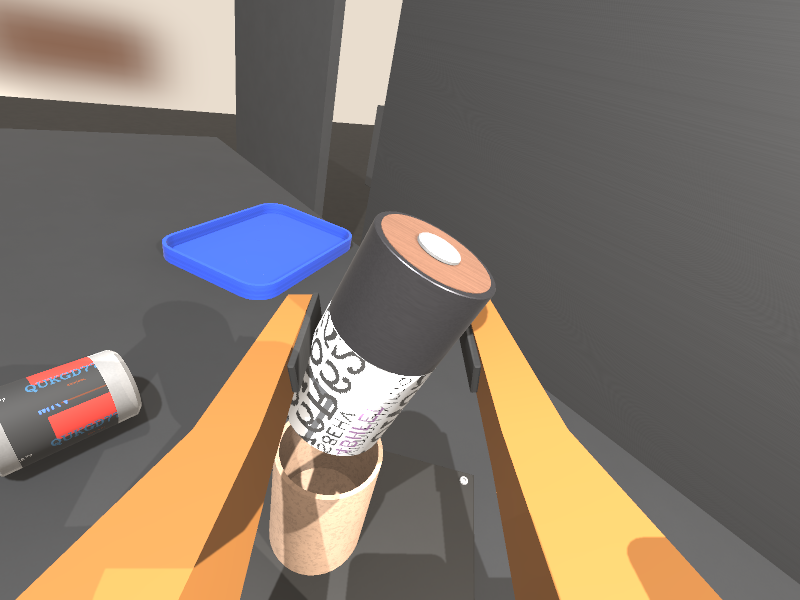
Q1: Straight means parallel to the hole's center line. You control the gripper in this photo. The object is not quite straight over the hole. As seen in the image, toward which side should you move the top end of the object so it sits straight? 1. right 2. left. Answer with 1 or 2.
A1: 2

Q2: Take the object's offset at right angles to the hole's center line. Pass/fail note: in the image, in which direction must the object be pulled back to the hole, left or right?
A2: Right

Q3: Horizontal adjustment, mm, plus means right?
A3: 0.8 mm

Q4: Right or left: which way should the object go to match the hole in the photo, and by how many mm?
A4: Right, 0.8 mm

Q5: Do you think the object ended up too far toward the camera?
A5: Yes

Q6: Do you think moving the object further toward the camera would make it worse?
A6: Yes

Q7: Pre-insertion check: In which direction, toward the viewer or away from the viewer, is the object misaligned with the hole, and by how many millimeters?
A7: Toward the viewer, 1.6 mm
